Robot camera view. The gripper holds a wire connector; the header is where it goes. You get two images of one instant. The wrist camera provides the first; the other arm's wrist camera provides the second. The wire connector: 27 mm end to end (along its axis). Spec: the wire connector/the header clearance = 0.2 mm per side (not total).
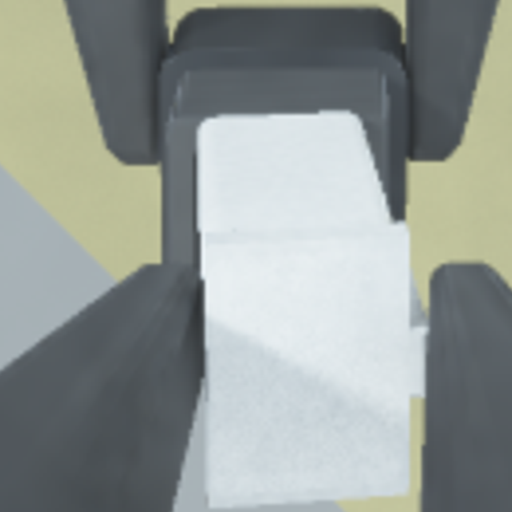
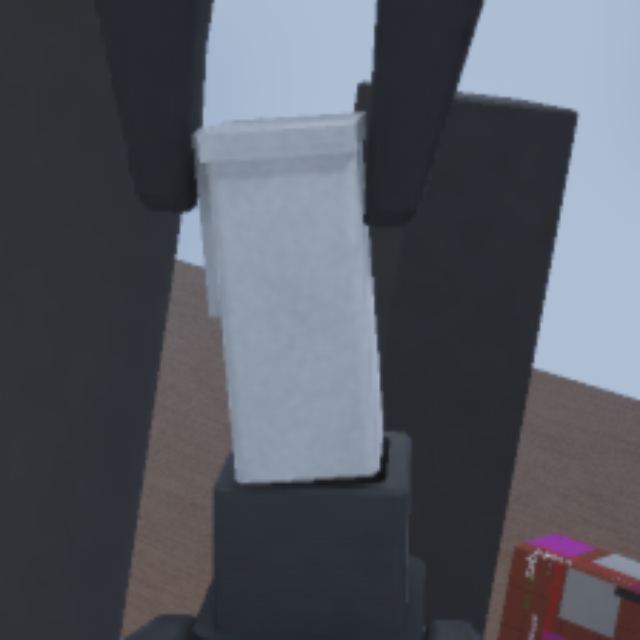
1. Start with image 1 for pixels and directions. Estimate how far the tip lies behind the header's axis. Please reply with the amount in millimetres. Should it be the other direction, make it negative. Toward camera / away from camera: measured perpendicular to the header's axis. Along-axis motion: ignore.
-2.5
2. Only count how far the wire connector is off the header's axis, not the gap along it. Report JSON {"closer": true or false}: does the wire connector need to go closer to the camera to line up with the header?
{"closer": false}
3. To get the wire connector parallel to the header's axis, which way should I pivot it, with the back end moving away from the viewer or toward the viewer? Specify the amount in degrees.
away, 1 degree
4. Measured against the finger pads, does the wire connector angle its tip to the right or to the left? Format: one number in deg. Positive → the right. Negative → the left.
-8
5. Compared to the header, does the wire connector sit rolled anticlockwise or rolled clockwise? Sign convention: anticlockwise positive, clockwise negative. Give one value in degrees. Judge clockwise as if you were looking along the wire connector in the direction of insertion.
0
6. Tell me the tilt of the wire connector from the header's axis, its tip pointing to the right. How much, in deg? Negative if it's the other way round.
-5
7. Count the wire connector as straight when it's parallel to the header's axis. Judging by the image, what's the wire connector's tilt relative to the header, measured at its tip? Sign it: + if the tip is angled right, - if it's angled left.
-5°
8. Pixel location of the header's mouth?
[278, 245]
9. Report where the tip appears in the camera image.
[280, 213]
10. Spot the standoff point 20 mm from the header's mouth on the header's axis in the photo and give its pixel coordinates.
[265, 364]
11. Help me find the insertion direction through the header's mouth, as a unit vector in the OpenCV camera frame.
[-0.10, -0.18, 0.98]
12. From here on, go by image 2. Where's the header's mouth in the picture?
[318, 456]
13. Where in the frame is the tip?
[313, 457]
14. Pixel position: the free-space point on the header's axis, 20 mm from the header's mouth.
[322, 211]
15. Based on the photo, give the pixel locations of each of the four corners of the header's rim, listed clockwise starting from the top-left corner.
[257, 432], [390, 436], [385, 483], [237, 480]
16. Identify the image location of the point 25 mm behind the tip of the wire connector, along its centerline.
[287, 143]
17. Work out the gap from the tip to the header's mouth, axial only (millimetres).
0.7 mm
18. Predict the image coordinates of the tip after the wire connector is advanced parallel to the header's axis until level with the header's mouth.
[313, 465]
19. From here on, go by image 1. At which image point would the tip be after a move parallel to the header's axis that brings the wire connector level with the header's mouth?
[281, 210]
